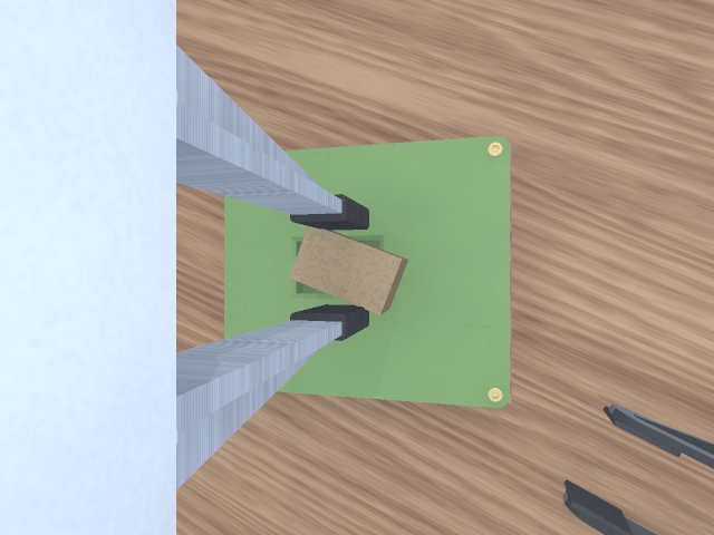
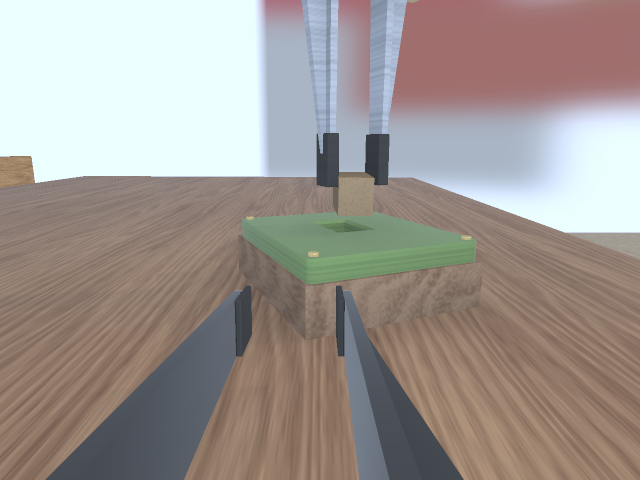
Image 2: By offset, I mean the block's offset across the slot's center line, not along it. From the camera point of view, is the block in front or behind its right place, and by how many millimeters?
In front, 11.5 mm
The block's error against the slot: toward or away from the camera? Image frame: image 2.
Toward
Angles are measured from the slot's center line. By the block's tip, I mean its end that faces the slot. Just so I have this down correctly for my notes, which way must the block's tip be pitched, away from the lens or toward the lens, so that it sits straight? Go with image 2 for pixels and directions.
Toward
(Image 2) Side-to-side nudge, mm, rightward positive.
-5.9 mm
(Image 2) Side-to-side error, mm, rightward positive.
5.9 mm
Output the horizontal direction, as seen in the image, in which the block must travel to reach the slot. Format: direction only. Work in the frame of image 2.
left
